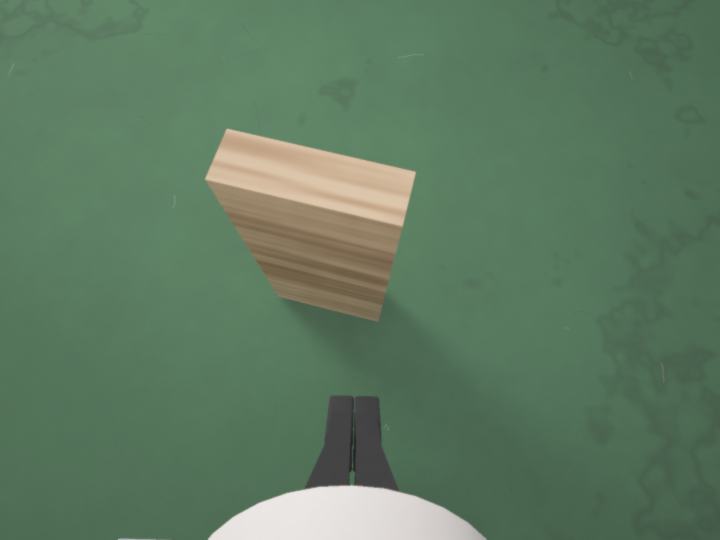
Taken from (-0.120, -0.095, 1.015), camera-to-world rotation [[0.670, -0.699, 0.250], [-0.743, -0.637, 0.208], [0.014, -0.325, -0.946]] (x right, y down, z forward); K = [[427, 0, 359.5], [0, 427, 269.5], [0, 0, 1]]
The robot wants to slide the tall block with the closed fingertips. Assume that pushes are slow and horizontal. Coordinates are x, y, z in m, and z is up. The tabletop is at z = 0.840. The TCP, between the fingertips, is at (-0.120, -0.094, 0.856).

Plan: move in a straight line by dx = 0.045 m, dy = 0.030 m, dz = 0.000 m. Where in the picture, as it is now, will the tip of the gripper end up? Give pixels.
(373, 270)

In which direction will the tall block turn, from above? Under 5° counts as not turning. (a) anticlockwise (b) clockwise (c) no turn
a

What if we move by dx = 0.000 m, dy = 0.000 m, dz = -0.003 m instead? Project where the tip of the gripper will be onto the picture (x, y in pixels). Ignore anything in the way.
(353, 413)

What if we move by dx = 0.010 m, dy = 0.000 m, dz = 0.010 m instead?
(373, 389)
